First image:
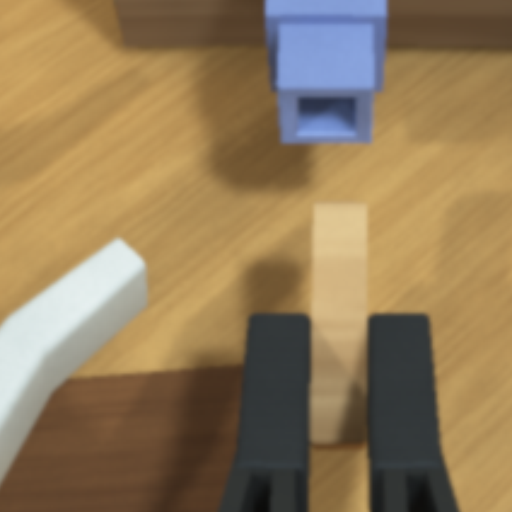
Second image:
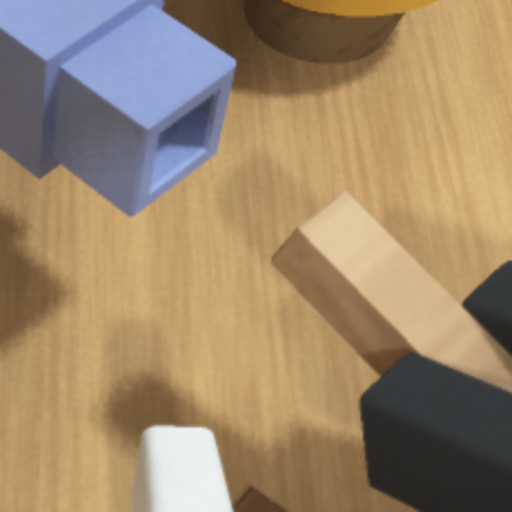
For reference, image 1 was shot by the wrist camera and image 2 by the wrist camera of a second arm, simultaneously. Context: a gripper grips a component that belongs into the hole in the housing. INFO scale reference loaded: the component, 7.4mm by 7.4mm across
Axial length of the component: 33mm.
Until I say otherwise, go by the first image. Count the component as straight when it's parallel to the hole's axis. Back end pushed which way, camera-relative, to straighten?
Toward the camera.
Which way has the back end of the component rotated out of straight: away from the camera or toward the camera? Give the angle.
Away from the camera, 15.2°
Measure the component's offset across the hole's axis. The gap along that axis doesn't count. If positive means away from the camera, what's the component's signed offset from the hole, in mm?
+2.1 mm
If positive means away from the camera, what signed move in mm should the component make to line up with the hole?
-2.1 mm
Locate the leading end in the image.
(340, 209)
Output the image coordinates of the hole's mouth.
(325, 116)
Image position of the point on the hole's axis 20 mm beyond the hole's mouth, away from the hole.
(325, 232)
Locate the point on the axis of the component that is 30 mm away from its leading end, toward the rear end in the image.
(338, 422)
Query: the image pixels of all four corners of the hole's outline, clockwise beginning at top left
(296, 98), (355, 98), (354, 134), (297, 134)
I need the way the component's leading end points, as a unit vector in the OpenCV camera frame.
[0.01, -0.97, 0.25]
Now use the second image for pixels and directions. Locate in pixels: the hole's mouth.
(184, 142)
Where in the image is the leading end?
(305, 225)
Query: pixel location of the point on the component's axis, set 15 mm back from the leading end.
(412, 334)
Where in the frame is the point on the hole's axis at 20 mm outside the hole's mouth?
(338, 252)
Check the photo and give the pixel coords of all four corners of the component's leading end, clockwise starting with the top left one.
(296, 227), (344, 188), (314, 223), (268, 260)
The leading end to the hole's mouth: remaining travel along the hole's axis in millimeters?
14.8 mm
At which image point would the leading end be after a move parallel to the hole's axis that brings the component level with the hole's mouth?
(195, 146)
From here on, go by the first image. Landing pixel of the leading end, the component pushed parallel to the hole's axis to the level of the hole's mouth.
(340, 125)
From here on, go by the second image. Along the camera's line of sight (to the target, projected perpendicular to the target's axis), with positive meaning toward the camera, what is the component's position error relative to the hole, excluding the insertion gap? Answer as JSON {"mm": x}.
{"mm": -3.0}
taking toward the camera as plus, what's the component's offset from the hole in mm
-3.0 mm
